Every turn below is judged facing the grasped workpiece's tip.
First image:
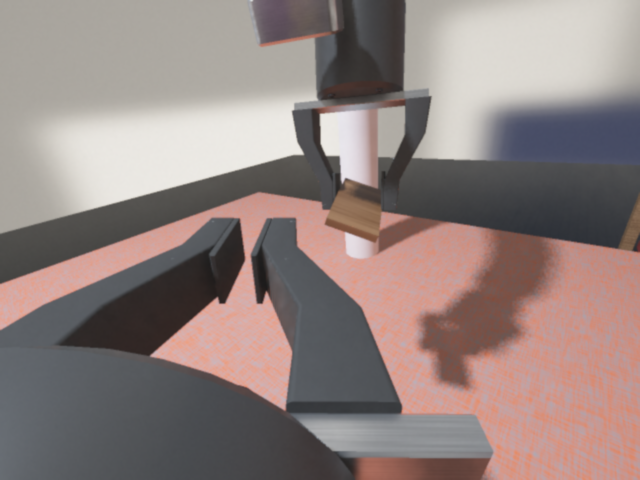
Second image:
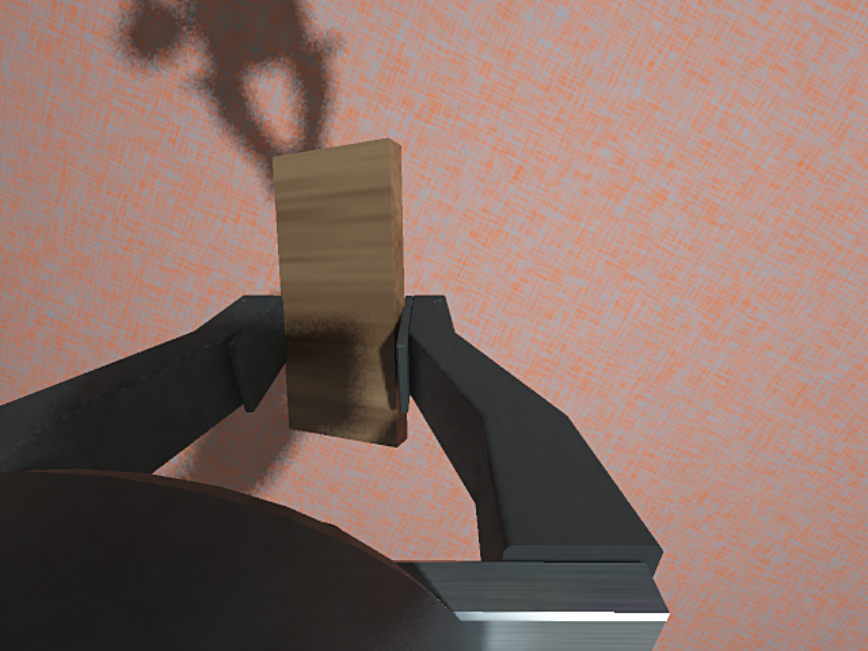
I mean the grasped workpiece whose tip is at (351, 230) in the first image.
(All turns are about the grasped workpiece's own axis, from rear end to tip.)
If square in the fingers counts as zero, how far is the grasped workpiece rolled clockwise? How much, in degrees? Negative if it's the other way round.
22
